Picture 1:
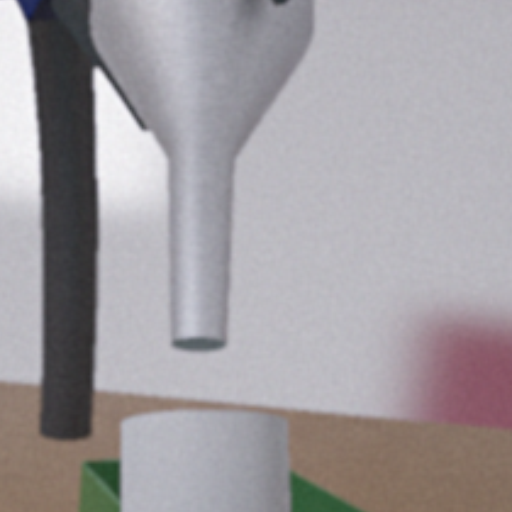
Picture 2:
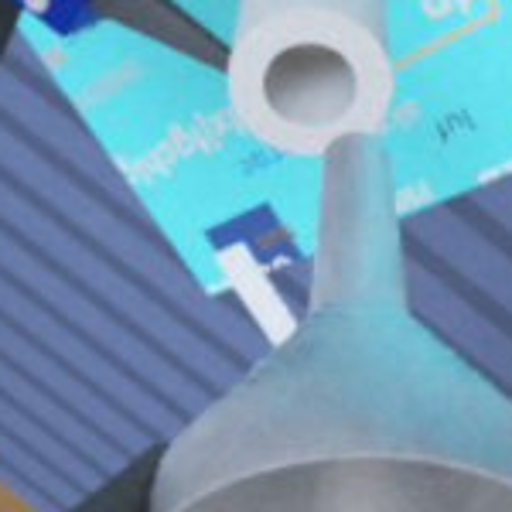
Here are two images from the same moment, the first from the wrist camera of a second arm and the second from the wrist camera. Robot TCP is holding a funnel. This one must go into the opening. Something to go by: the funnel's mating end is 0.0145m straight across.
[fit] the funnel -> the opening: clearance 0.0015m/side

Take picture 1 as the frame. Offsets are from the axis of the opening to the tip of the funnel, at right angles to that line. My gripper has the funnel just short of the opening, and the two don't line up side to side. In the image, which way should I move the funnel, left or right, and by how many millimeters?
Right, 1 mm
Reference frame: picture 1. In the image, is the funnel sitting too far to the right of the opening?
No
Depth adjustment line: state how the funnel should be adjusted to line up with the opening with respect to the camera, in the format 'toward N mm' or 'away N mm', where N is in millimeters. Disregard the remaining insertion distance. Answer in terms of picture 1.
toward 9 mm
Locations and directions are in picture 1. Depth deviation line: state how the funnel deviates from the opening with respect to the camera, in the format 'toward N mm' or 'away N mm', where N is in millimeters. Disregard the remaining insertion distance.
away 9 mm
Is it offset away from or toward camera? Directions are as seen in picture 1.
Away
